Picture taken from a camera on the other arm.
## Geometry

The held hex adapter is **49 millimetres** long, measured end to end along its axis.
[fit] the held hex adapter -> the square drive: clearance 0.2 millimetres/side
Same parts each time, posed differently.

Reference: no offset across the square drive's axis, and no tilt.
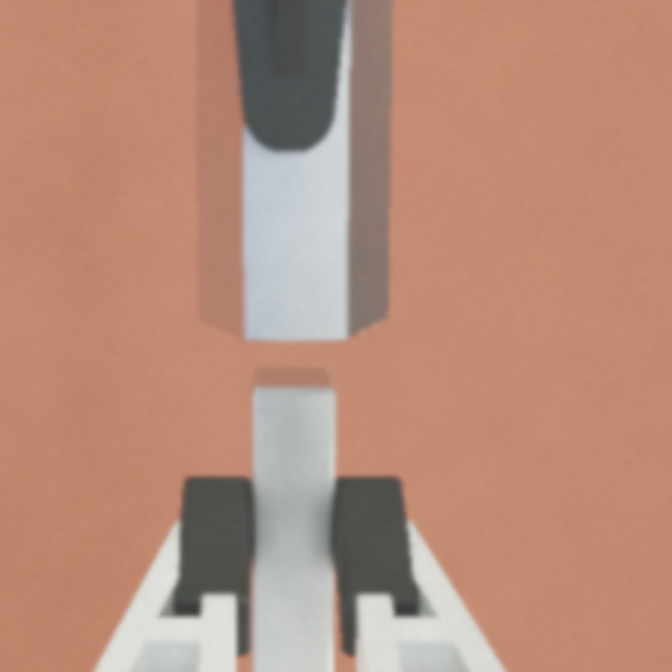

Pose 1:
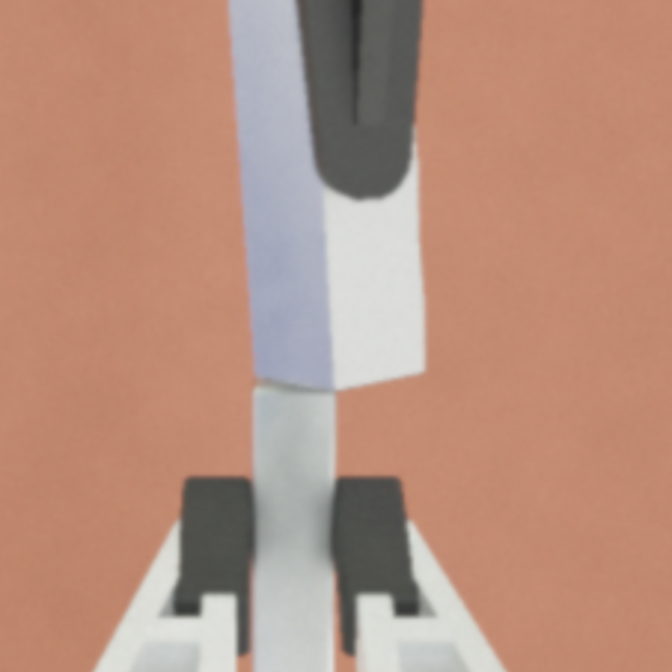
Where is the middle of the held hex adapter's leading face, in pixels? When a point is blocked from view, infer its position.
(342, 360)
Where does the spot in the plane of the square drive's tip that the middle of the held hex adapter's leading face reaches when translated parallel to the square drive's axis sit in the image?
(342, 375)
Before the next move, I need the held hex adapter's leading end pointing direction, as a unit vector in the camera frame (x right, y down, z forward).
[0.07, 0.98, 0.21]

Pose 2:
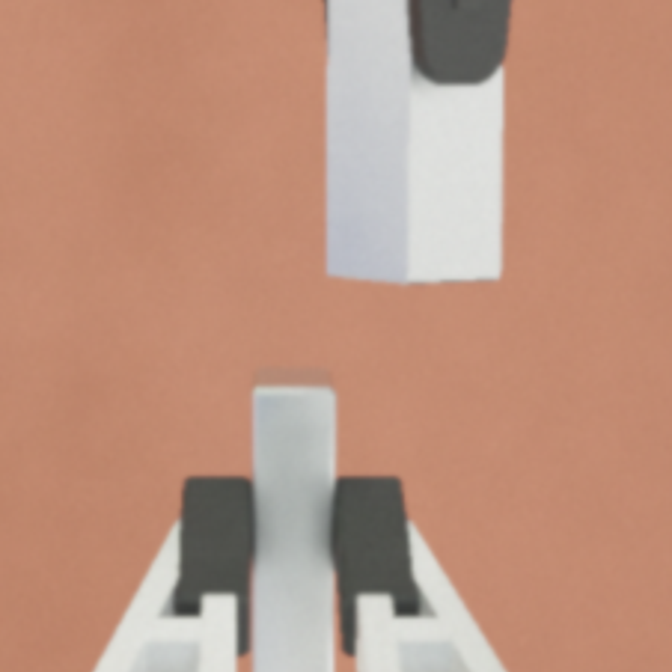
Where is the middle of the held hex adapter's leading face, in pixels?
(415, 272)
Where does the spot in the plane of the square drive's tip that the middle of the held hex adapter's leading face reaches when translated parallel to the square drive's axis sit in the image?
(413, 378)
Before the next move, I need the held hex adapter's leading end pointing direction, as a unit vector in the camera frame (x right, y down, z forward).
[0.00, 1.00, 0.07]

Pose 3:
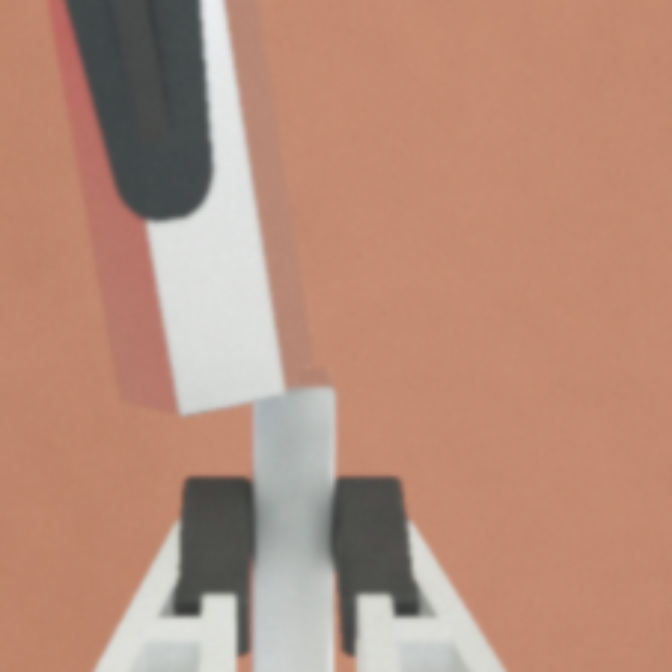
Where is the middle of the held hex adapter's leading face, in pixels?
(218, 382)
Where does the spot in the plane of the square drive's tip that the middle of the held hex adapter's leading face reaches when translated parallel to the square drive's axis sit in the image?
(218, 398)
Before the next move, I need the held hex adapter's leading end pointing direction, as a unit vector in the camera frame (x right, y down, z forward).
[0.15, 0.97, 0.17]

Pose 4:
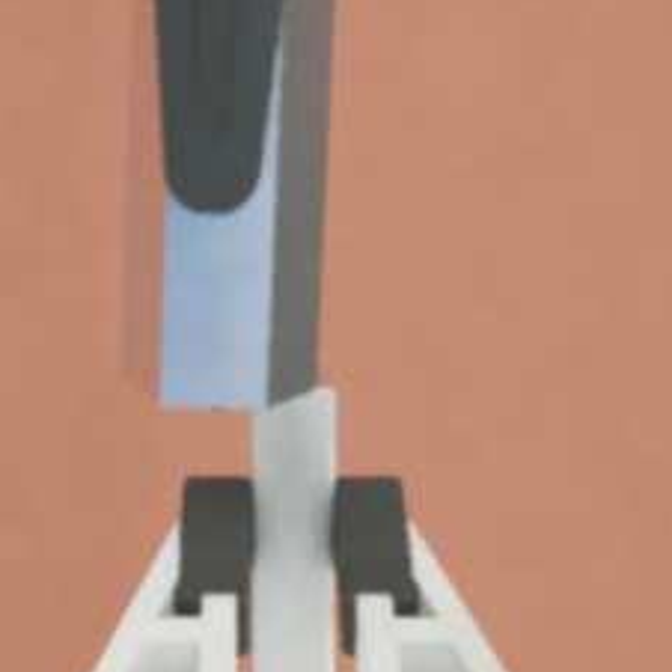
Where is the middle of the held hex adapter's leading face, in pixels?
(218, 387)
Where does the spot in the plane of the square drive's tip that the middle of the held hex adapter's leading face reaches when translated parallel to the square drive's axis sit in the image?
(218, 394)
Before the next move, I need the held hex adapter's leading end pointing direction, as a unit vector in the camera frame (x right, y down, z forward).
[-0.04, 0.99, 0.12]
